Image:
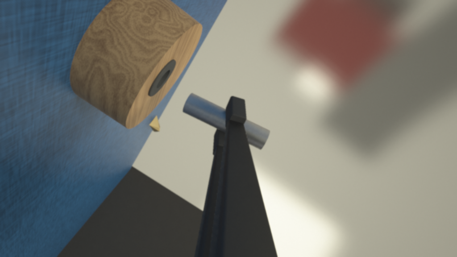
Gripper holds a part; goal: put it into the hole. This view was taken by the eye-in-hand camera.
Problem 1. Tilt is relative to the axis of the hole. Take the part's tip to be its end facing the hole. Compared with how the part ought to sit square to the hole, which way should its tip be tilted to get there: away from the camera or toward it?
Toward it
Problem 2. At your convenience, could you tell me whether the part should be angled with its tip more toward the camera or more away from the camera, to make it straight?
Toward
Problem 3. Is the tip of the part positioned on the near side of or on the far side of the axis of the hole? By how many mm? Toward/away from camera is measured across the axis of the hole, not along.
Unclear from this view: somewhere between 13.0 mm to the near side and 1.0 mm to the near side. I'd look again from closer, or from another side.
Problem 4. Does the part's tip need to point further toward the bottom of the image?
No
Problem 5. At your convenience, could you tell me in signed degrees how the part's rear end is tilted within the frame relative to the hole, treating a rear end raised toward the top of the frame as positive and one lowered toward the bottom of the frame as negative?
+10°
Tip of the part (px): [187, 102]
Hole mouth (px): [163, 79]
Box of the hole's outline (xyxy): [156, 69, 170, 88]
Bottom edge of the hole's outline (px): [156, 88]
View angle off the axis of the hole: 79°
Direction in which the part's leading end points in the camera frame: [-0.90, -0.44, 0.01]
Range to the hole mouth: 14.1 cm
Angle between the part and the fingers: 73°
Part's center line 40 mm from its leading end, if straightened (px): [243, 142]
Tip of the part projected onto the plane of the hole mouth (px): [159, 82]
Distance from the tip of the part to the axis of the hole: 4.7 mm
